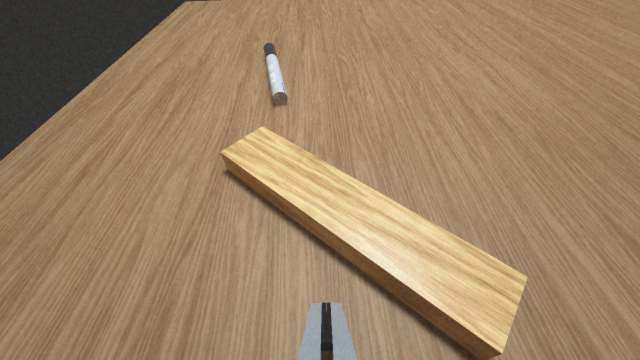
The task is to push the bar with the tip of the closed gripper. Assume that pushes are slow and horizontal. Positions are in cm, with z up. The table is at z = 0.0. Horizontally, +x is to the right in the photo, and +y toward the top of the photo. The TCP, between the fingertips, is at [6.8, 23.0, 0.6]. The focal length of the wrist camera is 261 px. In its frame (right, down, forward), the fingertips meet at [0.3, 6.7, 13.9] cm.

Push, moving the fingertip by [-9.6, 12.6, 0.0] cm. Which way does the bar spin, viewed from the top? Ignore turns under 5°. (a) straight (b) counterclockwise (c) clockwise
a

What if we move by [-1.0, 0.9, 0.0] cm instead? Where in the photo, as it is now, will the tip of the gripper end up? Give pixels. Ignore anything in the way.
[308, 289]

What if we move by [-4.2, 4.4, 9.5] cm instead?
[214, 103]
